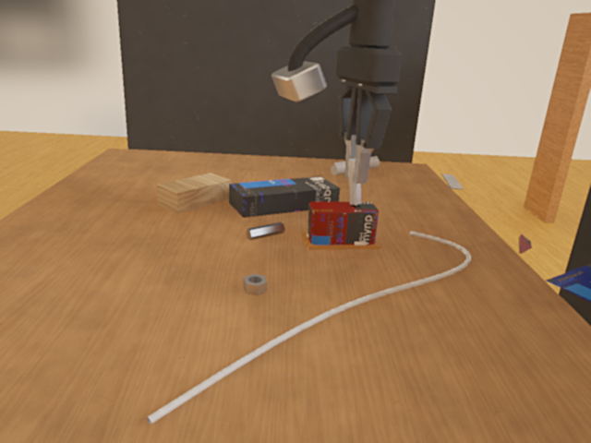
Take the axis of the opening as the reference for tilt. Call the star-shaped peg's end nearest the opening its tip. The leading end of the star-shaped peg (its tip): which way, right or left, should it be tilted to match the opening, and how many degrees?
Left, 8°
